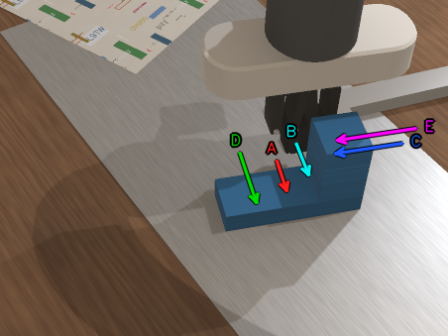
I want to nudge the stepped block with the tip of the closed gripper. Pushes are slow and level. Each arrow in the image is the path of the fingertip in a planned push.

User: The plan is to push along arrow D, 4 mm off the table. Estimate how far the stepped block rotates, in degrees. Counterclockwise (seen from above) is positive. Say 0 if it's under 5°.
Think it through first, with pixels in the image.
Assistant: The push goes from (239, 153) to (256, 202).
In the image, it goes mostly down.
The center of mass is at (312, 176). Projected to the push's height, it's at (309, 194).
The push's line passes left of the center of mass.
Pushing down, left of the center of mass, turns it counterclockwise.
Answer: 28
